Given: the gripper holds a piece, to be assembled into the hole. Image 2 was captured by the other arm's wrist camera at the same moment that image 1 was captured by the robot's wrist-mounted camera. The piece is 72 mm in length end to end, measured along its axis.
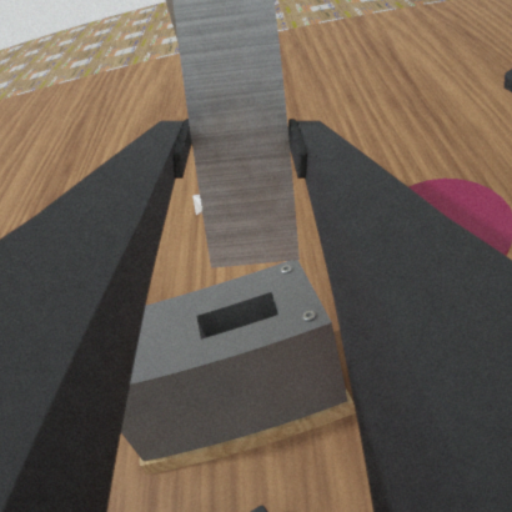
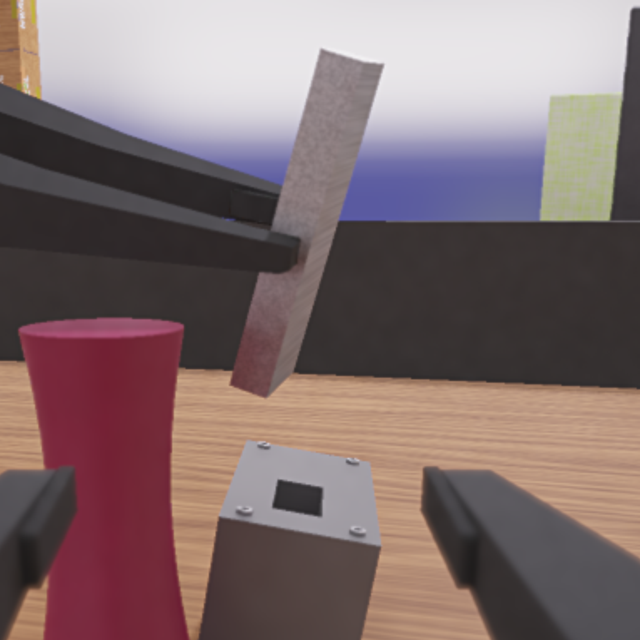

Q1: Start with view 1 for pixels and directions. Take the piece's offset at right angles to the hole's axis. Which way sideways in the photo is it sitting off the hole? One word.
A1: right
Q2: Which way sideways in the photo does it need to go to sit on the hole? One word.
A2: left
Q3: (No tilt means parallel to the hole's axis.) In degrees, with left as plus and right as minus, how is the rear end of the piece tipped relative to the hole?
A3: -9.1°
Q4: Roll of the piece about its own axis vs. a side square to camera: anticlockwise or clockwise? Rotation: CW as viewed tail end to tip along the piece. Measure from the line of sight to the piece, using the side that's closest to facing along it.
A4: Clockwise
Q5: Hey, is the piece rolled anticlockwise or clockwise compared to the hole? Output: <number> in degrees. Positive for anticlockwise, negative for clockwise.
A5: -10.8
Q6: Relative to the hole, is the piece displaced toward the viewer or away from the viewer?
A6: Toward the viewer
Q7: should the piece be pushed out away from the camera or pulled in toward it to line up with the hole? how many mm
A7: pushed out away from the camera, 13.8 mm
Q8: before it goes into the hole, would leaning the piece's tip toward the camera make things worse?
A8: yes
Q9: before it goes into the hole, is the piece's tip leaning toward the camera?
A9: yes
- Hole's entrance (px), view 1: [237, 315]
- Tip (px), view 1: [255, 256]
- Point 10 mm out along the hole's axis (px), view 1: [229, 293]
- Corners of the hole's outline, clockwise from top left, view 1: [196, 315], [271, 291], [280, 314], [200, 339]
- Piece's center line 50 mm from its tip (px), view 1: [233, 72]
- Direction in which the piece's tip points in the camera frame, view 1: [0.12, 0.97, 0.23]
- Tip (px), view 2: [262, 378]
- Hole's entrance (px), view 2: [298, 497]
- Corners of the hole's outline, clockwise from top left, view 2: [277, 479], [323, 487], [322, 517], [271, 508]
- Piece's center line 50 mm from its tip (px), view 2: [323, 164]
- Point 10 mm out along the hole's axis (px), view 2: [305, 459]
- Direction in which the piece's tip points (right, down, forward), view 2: [-0.25, 0.86, 0.44]
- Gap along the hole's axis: 30.2 mm
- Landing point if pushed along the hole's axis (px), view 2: [241, 499]
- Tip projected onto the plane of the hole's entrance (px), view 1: [278, 332]
